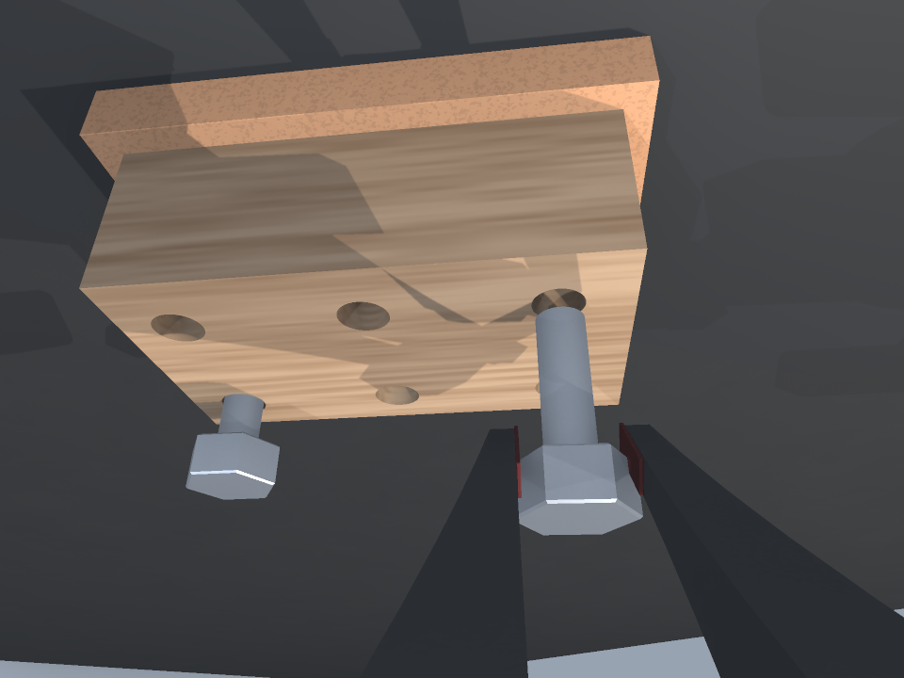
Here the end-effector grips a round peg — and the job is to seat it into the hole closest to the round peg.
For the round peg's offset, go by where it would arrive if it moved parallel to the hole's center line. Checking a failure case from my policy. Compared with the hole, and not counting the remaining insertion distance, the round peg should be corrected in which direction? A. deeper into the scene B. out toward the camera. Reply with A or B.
B

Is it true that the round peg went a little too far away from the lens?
Yes

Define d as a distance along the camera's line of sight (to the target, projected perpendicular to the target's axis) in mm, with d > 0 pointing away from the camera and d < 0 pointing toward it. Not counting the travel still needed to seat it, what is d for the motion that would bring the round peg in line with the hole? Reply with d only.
-1
